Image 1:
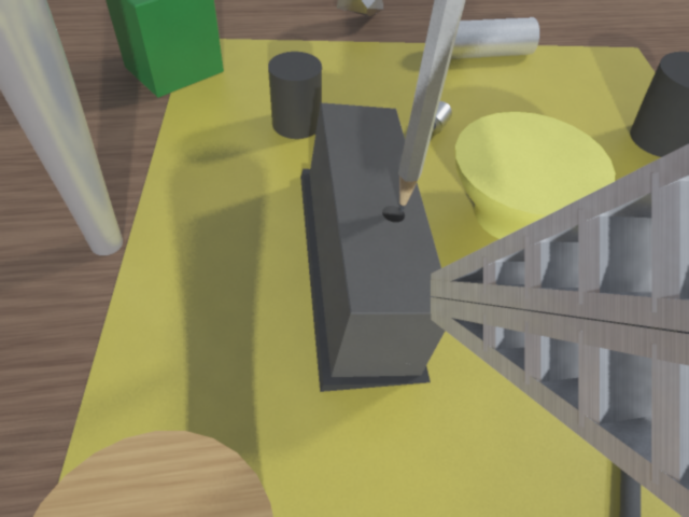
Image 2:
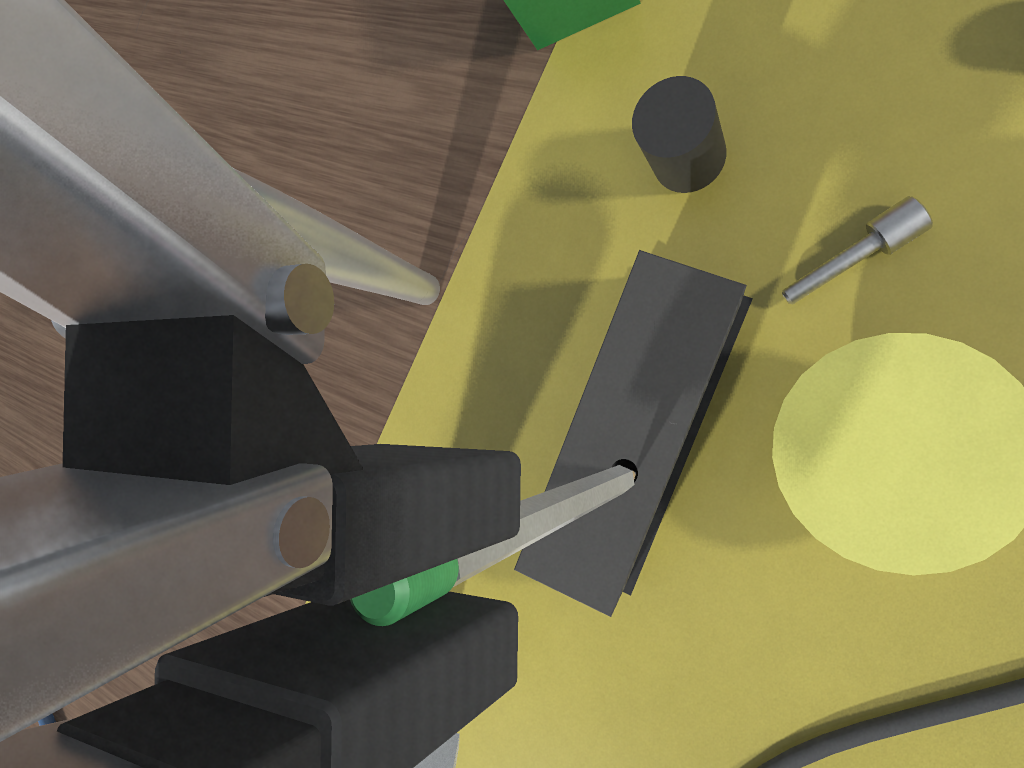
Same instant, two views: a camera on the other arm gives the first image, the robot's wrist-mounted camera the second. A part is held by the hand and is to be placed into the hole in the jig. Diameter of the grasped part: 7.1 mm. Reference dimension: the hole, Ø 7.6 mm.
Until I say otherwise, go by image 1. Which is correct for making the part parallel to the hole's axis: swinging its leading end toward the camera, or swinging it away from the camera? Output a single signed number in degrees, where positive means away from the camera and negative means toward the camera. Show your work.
If it were straight, the part would be seen about 48° from end-on
It's seen about 44° from end-on
Its tail end leans 48 - 44 = 4° toward the camera, so its leading end points away from the camera
Answer: -4
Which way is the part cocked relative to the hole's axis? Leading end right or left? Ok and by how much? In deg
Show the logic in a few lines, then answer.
Leading end at (401, 211)
50 mm back along its center line: (432, 75)
If it were straight, that would be at (448, 73)
The difference has a component of 14.0 px left
At about 3.96 px/mm, that's 14.0 / 3.96 = 3.5 mm
Its tail end leans asin(3.5 / 50) = 4° that way, so its leading end points right
Answer: right, 4°
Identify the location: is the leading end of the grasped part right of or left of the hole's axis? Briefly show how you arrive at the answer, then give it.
Leading end at (401, 211), hole at (393, 214)
Gap along the axis ≈ 0.2 mm
Pushed straight in, it lands at (400, 212)
Its miss has a component of 6.3 px right
Scale that way ≈ 3.13 px/mm
Offset = 6.3 / 3.13 = 2.0 mm
Answer: right
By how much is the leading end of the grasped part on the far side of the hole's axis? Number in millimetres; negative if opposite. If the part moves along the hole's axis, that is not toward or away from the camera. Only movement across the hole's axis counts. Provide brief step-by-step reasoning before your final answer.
Leading end at (401, 211), hole at (393, 214)
Gap along the axis ≈ 0.2 mm
Pushed straight in, it lands at (400, 212)
Its miss has a component of 4.1 px away from the camera
Scale that way ≈ 2.12 px/mm
Offset = 4.1 / 2.12 = 1.9 mm
Answer: 1.9
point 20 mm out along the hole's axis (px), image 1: (409, 166)
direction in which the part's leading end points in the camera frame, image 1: [-0.08, 0.62, 0.78]
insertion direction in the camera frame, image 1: [-0.16, 0.64, 0.75]
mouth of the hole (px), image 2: (624, 472)
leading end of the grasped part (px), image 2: (634, 473)
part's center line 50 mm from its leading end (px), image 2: (585, 495)
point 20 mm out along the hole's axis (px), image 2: (614, 480)
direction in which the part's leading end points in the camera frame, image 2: [0.37, 0.02, 0.93]
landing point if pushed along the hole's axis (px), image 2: (634, 473)
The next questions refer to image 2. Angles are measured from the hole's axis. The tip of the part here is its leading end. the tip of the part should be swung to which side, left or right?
left
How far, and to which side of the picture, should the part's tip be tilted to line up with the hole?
5° to the left
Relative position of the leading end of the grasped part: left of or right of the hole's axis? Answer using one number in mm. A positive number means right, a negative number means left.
2.8
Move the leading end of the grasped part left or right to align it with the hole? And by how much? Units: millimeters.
left, 2.8 mm
